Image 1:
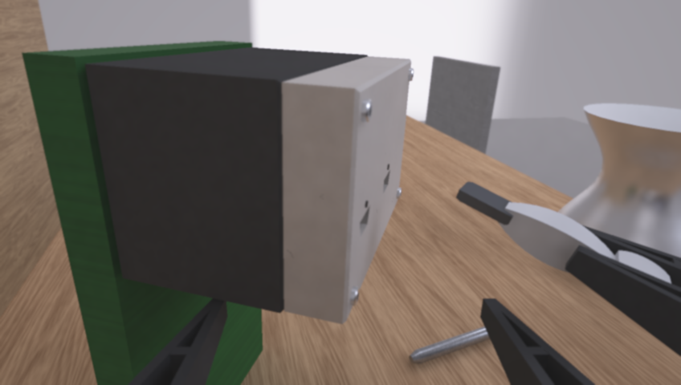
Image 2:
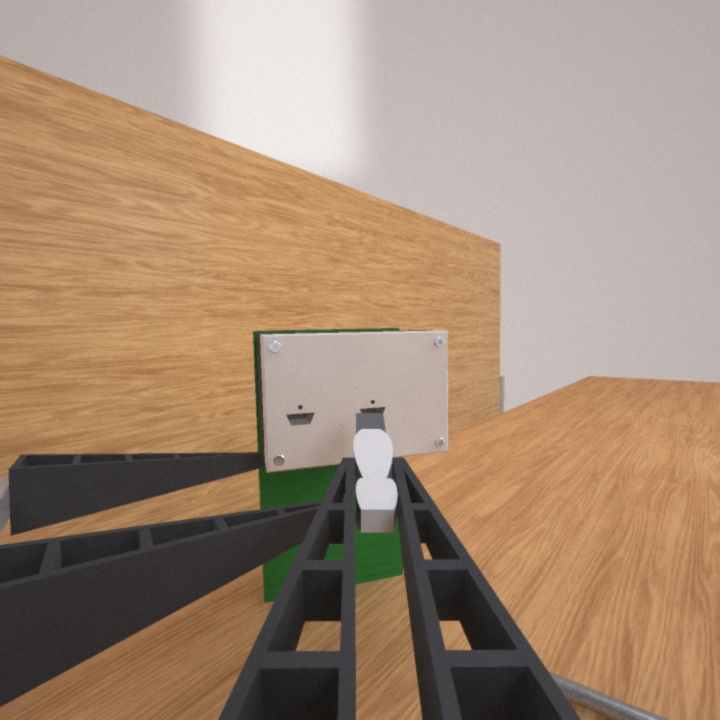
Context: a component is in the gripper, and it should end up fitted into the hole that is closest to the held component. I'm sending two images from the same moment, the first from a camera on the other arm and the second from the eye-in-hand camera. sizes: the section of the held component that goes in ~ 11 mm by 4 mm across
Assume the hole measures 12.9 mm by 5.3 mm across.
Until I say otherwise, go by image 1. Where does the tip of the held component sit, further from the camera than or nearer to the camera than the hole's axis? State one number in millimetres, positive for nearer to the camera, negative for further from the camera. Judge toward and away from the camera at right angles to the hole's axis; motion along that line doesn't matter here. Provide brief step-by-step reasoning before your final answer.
Image 1: tip at [461, 189], hole at [386, 181]
Image 2: tip at [369, 416], hole at [372, 413]
Let g be the gap along the axis, d the offset away from image 1's camera, and s the offset downward in image 1
s ≈ -0.6 mm
In image 1 it looks 23.0 mm out along the axis: 0.99 g + 0.14 d = 23.0
In image 2 it looks -0.5 mm out along the axis: 0.36 g + 0.9 d + 0.23 s = -0.5
Solving: g = 24.7 mm, d = -10.3 mm
Final answer: 10.3

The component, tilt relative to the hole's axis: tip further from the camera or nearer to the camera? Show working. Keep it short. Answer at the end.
If it were straight, the component would be seen about 92° from end-on
It's seen about 83° from end-on
Its tail end leans 92 - 83 = 9° nearer to the camera, so its tip points further from the camera
Final answer: Further

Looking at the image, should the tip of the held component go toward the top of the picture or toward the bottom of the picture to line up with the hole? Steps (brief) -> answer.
Tip at [461, 189], hole at [386, 181]
Gap along the axis ≈ 24.7 mm
Pushed straight in, it lands at [382, 179]
Its miss has a component of 1.9 px toward the top of the picture
Scale that way ≈ 2.99 px/mm
Offset = 1.9 / 2.99 = 0.6 mm
Final answer: Down

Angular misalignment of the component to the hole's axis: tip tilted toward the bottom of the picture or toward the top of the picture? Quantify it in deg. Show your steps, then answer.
Tip at [461, 189]
30 mm back along its center line: [556, 239]
If it were straight, that would be at [566, 204]
The difference has a component of 36.1 px toward the bottom of the picture
At about 3.47 px/mm, that's 36.1 / 3.47 = 10.4 mm
Its tail end leans asin(10.4 / 30) = 20° that way, so its tip points toward the top of the picture
Final answer: Up, 20 deg
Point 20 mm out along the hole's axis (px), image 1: [445, 189]
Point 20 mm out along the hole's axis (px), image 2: [387, 422]
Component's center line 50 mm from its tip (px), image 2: [375, 501]
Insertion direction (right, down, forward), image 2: [-0.28, -0.06, 0.96]
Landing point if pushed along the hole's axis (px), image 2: [353, 406]

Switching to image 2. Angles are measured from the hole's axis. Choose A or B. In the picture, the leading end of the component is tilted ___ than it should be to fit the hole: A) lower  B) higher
B
